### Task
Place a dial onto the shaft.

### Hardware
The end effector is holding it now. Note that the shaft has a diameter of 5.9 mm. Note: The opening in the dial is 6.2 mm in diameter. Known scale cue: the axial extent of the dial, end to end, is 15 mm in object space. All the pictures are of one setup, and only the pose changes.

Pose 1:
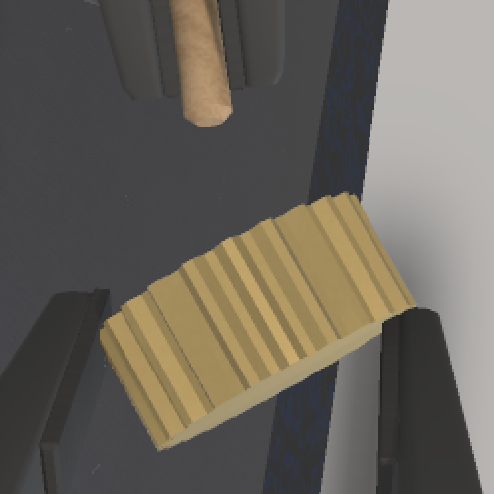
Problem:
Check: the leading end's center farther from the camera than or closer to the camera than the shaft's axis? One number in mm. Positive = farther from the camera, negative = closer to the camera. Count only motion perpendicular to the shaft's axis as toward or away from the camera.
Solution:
3.3
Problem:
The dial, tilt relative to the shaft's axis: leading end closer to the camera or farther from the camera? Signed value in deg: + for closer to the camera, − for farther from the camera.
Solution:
4
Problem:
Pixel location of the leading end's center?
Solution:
x=228, y=267
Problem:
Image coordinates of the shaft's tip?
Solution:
x=209, y=122

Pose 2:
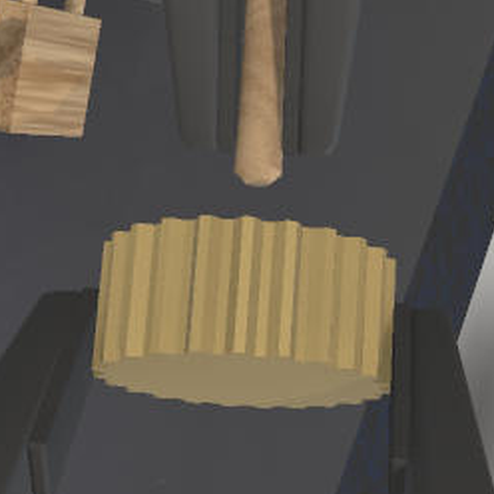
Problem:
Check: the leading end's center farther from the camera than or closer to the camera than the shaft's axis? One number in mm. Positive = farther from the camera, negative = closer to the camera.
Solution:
0.0
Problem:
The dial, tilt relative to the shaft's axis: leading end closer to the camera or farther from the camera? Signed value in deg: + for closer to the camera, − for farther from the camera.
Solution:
0
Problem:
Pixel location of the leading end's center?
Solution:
x=251, y=259
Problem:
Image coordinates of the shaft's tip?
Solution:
x=257, y=181

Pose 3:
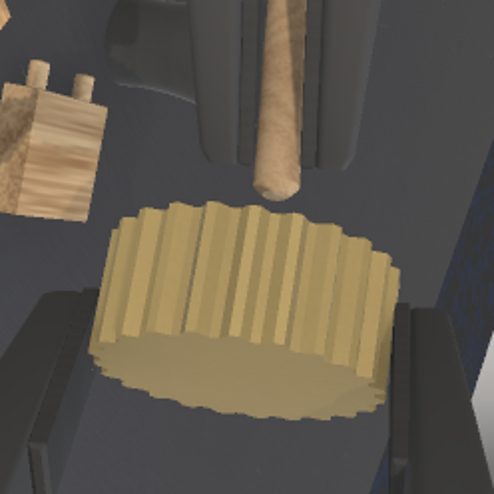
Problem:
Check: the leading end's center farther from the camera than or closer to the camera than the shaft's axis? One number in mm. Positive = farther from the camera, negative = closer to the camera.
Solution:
-3.0
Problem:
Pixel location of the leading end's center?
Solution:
x=257, y=261
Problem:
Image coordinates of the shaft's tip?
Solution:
x=275, y=195

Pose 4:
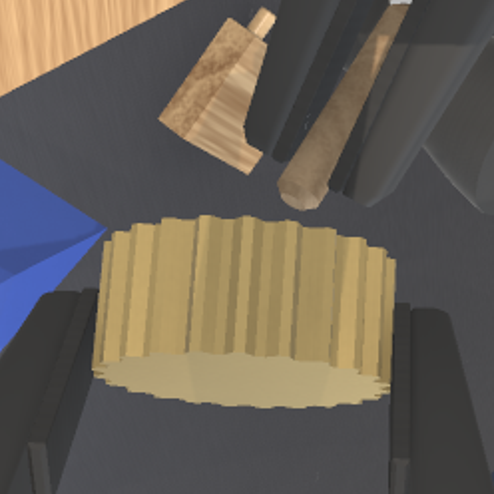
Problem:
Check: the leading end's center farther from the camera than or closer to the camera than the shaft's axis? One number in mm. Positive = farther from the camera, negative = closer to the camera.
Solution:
1.2
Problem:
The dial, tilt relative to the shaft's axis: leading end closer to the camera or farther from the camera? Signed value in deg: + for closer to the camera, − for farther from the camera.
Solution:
0
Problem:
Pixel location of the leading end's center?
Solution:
x=251, y=259
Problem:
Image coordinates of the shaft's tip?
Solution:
x=292, y=201

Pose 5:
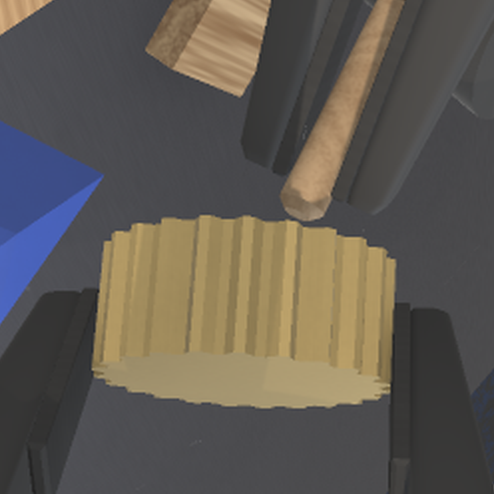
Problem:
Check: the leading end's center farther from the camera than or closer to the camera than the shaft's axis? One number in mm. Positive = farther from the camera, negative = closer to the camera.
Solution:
3.0
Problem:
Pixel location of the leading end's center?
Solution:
x=251, y=259
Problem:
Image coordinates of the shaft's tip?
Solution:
x=297, y=214

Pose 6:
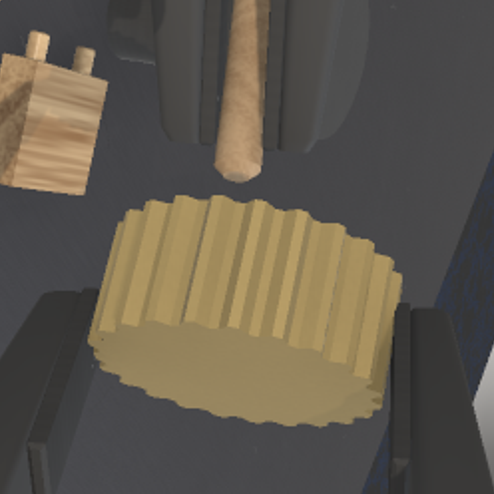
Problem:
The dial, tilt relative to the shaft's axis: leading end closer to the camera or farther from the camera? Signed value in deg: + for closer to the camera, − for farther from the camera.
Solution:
-3
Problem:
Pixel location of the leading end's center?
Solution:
x=260, y=261
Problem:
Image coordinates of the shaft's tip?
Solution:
x=236, y=176

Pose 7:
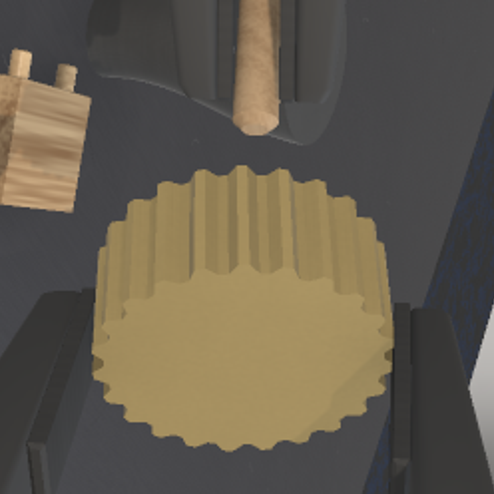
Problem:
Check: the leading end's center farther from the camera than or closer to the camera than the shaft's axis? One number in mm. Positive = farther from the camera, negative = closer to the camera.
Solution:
2.2
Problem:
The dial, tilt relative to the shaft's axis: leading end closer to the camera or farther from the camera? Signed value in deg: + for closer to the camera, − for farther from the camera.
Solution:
-21
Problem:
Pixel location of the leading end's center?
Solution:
x=243, y=268
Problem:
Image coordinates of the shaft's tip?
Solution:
x=254, y=129
